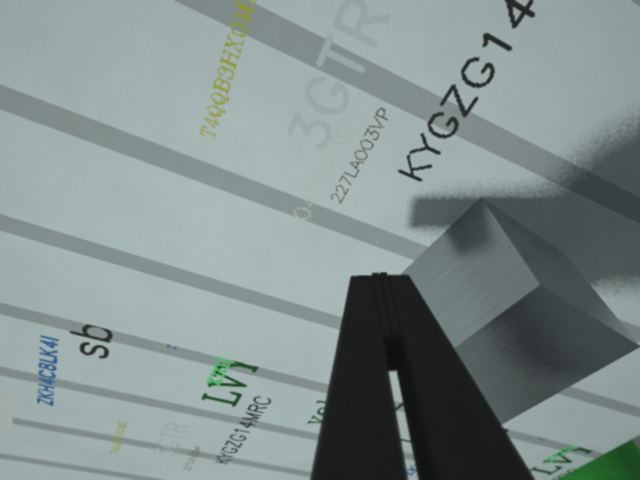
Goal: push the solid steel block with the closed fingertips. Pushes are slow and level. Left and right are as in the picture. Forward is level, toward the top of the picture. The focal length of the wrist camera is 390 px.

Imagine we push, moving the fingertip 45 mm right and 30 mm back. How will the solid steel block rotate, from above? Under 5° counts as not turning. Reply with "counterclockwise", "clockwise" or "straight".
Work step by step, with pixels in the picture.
The push goes from (377, 289) to (506, 354).
In the picture, it goes mostly right.
The center of mass is at (489, 315). Projected to the push's height, it's at (507, 354).
The push's line passes through the center of mass.
Pushing right, through the center of mass, slides it with almost no turn.
Answer: straight
